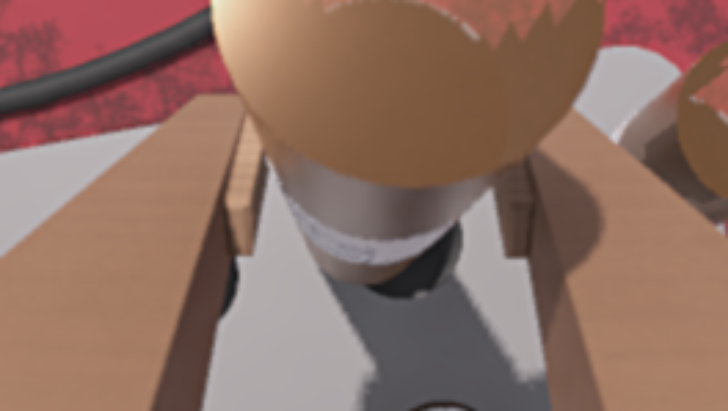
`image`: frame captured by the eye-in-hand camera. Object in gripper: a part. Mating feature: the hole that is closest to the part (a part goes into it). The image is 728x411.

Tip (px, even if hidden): [362, 227]
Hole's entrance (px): [402, 238]
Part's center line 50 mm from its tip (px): [370, 185]
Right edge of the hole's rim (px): [463, 238]
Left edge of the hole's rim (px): [340, 238]
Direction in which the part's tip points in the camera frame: [-0.03, 0.16, 0.99]
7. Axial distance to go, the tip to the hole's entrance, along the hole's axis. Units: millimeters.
Can't tell exactly when looking along the axis: about 0 to 16 mm. A side view would help.
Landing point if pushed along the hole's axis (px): [362, 230]
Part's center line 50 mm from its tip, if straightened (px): [355, 184]
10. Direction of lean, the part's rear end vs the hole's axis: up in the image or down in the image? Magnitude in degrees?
0 degrees
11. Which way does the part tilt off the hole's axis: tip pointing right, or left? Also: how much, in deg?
Left, 2 degrees
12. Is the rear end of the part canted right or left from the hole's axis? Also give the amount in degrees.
Right, 2 degrees
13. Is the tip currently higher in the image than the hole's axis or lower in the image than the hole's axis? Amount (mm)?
Higher, 1.3 mm
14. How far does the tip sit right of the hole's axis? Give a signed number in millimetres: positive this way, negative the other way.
-6.1
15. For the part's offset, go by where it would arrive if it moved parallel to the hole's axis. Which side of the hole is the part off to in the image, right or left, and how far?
Left, 6.1 mm
